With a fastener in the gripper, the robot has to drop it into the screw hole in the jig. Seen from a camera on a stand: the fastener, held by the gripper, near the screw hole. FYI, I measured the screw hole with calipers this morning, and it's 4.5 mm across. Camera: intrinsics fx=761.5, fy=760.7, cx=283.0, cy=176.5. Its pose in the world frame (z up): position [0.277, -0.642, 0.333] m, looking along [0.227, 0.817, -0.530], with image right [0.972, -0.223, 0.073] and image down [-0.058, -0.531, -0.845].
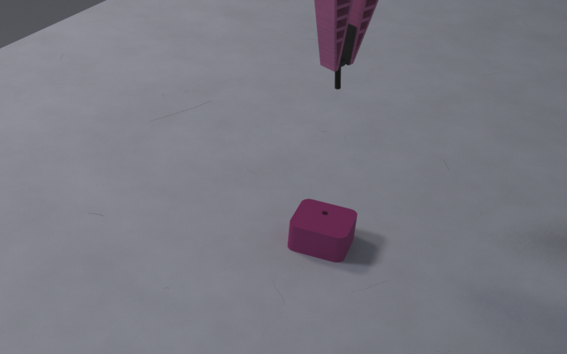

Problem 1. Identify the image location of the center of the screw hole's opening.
(325, 212)

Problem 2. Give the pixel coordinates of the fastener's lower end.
(337, 88)

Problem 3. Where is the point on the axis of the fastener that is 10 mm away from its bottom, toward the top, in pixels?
(337, 74)

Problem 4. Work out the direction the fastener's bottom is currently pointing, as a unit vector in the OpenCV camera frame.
[0.03, 0.82, 0.58]

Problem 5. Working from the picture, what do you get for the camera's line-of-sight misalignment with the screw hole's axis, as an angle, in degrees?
56

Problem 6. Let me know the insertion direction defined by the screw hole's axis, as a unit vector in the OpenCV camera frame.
[-0.07, 0.85, 0.53]

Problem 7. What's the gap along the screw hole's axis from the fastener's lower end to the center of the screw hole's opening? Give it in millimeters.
88.5 mm

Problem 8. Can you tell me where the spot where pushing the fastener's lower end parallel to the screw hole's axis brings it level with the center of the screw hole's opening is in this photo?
(323, 202)

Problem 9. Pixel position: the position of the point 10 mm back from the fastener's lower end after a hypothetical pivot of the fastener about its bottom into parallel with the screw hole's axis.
(339, 73)

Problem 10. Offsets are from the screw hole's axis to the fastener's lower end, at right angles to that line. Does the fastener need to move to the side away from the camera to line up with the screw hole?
No

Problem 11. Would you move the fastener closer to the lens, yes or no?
Yes

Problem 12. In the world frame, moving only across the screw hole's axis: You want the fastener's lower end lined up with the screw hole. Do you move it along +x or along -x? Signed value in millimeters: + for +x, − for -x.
-2.2

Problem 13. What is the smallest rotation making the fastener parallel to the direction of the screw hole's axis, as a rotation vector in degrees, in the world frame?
[-2, 7, 0]

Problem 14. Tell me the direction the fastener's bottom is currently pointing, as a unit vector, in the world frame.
[0.11, 0.03, -0.99]

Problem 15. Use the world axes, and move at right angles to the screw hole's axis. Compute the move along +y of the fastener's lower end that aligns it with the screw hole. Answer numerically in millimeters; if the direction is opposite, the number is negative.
-12.4

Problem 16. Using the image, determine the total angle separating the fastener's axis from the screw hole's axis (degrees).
7
